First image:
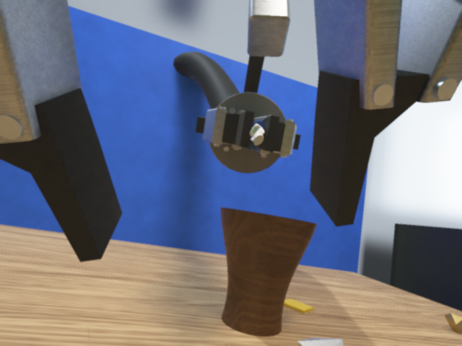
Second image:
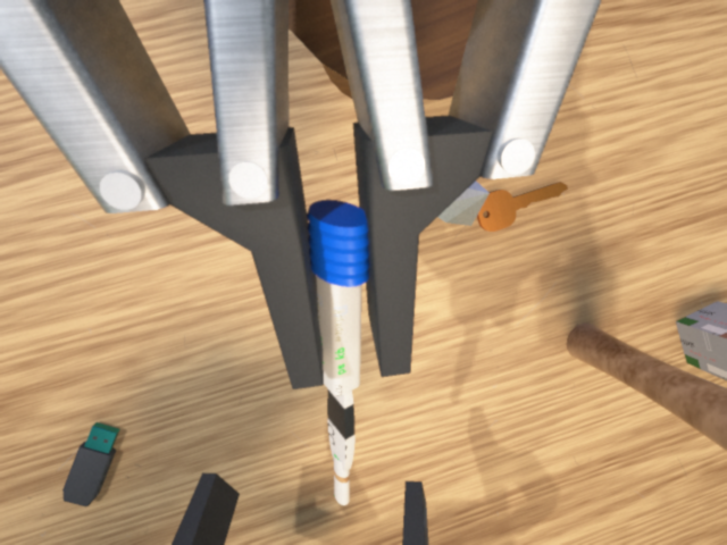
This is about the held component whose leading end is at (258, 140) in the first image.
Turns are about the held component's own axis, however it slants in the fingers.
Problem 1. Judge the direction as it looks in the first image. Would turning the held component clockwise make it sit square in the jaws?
No
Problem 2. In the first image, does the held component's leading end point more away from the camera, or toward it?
Toward
